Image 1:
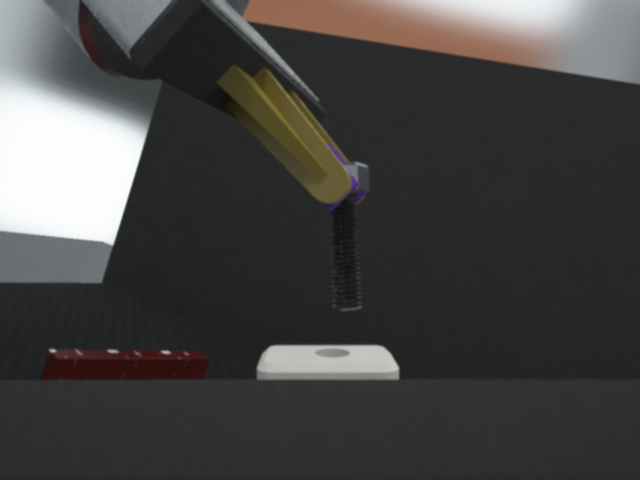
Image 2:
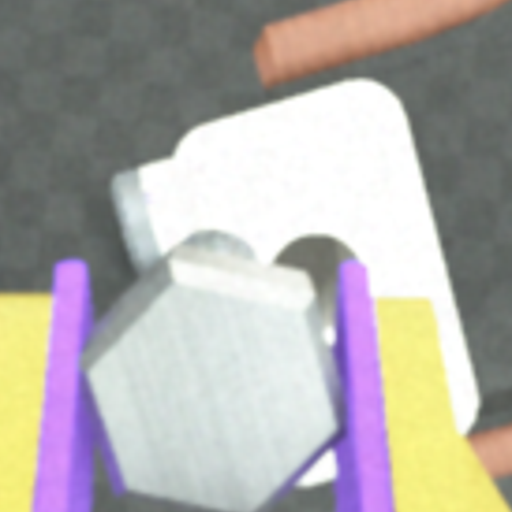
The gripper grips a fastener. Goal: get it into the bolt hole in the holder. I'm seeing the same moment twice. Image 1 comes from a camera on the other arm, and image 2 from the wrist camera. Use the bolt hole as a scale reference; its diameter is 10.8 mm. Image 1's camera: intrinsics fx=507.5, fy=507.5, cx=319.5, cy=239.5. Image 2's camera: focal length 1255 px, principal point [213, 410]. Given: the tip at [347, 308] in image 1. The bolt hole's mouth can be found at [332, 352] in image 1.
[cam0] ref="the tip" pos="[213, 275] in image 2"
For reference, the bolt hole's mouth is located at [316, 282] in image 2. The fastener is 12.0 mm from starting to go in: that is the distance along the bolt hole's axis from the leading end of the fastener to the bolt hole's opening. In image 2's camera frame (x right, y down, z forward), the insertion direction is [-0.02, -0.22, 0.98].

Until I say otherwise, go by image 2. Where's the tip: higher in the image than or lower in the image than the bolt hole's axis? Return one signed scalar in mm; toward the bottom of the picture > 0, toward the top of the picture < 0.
-2.1
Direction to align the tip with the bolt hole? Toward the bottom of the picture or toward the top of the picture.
Down
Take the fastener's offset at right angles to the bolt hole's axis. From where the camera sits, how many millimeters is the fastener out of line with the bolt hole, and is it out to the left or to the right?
11.3 mm, to the left
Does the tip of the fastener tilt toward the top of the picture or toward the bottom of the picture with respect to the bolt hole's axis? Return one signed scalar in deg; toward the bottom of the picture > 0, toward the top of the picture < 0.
-3
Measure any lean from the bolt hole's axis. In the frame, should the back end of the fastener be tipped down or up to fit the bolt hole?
up
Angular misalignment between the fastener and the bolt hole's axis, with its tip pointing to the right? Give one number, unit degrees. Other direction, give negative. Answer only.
1
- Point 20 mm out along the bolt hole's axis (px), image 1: [332, 287]
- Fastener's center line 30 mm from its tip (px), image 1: [343, 216]
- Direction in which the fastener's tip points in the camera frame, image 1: [0.04, 1.00, -0.01]
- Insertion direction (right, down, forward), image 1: [0.00, 1.00, 0.03]
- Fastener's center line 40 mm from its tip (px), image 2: [213, 374]
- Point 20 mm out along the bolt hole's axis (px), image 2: [338, 307]
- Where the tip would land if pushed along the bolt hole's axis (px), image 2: [210, 262]
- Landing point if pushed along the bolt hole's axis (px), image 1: [347, 344]
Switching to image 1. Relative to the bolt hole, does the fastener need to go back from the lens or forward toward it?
Forward toward the lens, 10.5 mm.
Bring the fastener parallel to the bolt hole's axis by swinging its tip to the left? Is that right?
Yes
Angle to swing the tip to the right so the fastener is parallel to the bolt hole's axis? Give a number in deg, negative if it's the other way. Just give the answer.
-3
